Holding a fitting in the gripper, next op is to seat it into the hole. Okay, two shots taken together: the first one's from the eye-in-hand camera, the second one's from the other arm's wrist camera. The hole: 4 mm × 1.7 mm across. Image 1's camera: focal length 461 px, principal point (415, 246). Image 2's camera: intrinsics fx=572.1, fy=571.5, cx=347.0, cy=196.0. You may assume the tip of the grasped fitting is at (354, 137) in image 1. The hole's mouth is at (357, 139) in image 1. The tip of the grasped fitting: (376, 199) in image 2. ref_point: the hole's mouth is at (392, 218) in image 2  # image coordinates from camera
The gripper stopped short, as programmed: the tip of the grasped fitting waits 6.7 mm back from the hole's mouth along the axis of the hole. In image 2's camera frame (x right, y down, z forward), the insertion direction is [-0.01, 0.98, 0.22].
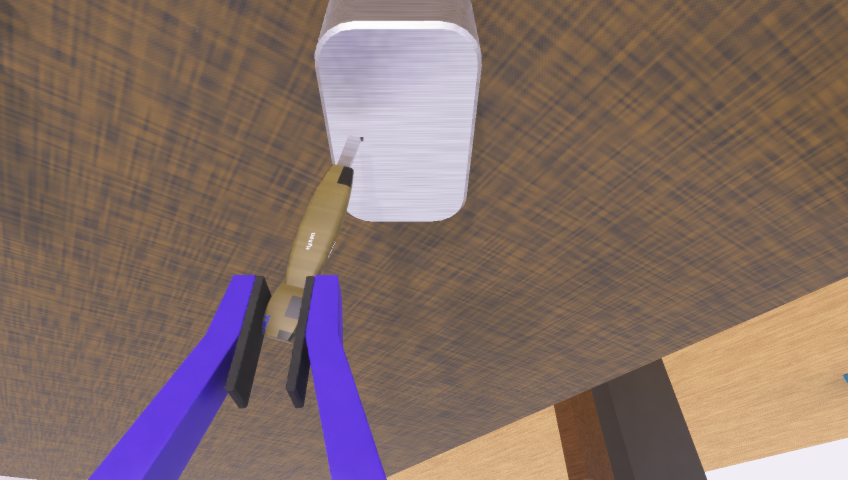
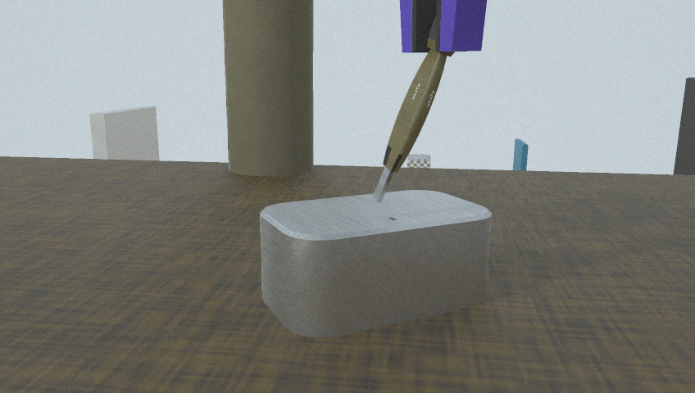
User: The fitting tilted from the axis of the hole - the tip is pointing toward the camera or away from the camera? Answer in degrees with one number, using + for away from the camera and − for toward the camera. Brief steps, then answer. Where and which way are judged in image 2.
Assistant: If it were straight, the fitting would be seen about 77° from end-on
It's seen about 72° from end-on
Its rear end leans 77 - 72 = 5° toward the camera, so its tip points away from the camera
Answer: 5
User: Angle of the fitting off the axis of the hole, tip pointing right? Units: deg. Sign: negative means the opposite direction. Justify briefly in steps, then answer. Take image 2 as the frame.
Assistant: Tip at (376, 199)
30 mm back along its center line: (413, 112)
If it were straight, that would be at (378, 104)
The difference has a component of 35.1 px right
At about 3.31 px/mm, that's 35.1 / 3.31 = 10.6 mm
Its rear end leans asin(10.6 / 30) = 21° that way, so its tip points left
Answer: -21
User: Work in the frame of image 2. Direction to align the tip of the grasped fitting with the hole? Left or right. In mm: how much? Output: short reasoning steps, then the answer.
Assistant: Tip at (376, 199), hole at (392, 218)
Gap along the axis ≈ 6.7 mm
Pushed straight in, it lands at (376, 220)
Its miss has a component of 15.9 px left
Scale that way ≈ 3.11 px/mm
Offset = 15.9 / 3.11 = 5.1 mm
Answer: right, 5.1 mm
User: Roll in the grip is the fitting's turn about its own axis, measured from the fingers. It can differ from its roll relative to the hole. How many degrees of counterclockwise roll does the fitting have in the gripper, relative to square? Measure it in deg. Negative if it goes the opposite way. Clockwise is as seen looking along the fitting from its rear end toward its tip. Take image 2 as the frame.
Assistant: 2
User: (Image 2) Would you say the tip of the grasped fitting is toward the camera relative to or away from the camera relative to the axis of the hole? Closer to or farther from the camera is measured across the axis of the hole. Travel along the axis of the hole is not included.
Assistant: toward
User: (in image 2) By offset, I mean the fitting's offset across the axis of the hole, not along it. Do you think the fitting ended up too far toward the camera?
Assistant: Yes
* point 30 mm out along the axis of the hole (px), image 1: (348, 206)
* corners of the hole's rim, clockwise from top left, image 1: (350, 137), (363, 137), (363, 141), (351, 141)
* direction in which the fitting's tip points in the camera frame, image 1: [0.25, -0.88, 0.40]
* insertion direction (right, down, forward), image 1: [-0.01, -0.77, 0.64]
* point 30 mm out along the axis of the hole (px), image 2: (394, 125)
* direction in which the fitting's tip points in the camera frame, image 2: [-0.35, 0.88, 0.32]
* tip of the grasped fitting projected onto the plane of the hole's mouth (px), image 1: (356, 124)
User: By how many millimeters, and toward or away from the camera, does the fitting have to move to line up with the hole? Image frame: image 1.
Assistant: 5.6 mm away from the camera.
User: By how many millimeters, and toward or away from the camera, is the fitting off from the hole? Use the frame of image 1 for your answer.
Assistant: 5.6 mm toward the camera.
